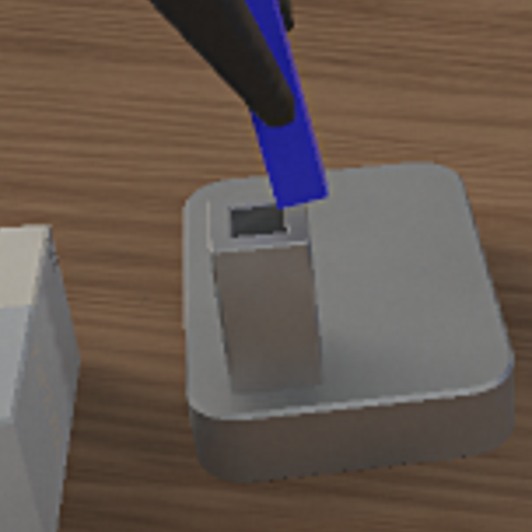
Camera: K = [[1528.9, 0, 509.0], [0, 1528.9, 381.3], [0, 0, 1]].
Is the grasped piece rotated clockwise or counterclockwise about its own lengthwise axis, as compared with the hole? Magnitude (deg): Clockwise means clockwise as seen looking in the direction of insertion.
Unclear from this view: probably between 20 degrees clockwise and 11 degrees counterclockwise. I'd look again from closer, or from another side.
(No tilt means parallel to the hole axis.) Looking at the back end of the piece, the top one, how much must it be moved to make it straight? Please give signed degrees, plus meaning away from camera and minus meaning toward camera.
-19°
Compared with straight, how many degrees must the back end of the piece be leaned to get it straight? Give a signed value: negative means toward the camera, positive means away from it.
-19°
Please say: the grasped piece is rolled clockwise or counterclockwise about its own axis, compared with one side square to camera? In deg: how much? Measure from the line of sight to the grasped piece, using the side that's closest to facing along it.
Unclear from this view: somewhere between 23 degrees clockwise and 8 degrees counterclockwise. A closer look or another angle would help.
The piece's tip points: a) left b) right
b
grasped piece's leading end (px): [304, 197]
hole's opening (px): [258, 219]
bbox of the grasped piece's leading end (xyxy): [278, 186, 329, 210]
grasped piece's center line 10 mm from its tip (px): [286, 135]
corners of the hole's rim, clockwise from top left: [230, 207], [283, 202], [286, 231], [231, 236]
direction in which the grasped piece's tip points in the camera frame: [0.22, 0.91, 0.36]
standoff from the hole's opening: 4 mm
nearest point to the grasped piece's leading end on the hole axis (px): [255, 198]
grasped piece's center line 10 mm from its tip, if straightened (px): [298, 140]
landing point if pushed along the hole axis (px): [306, 218]
